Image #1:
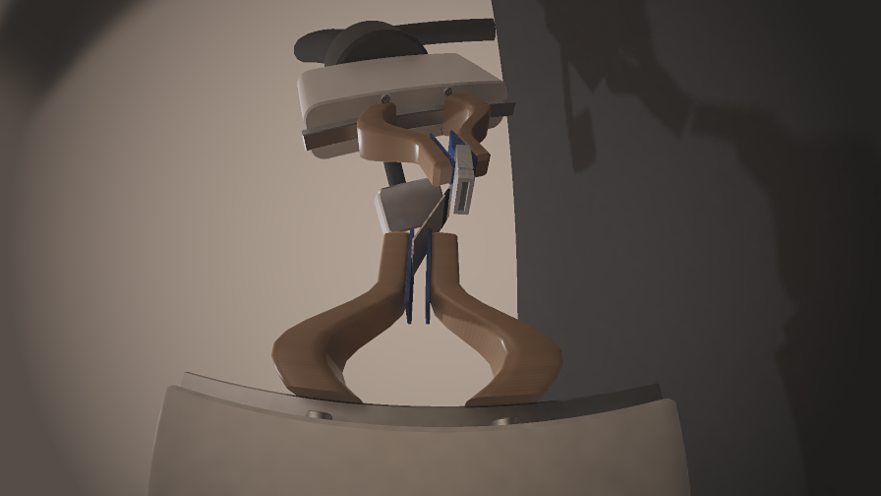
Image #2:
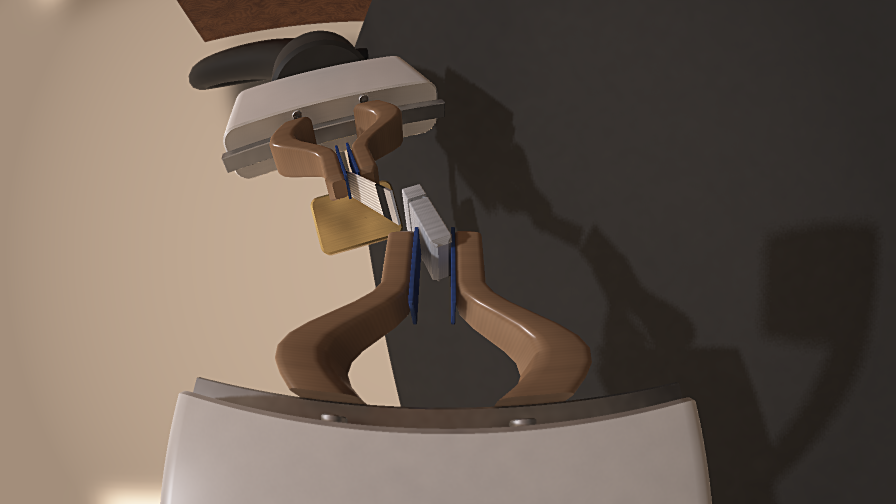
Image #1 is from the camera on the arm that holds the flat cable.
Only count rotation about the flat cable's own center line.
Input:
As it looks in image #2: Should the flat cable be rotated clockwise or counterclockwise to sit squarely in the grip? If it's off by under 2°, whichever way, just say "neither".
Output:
Clockwise
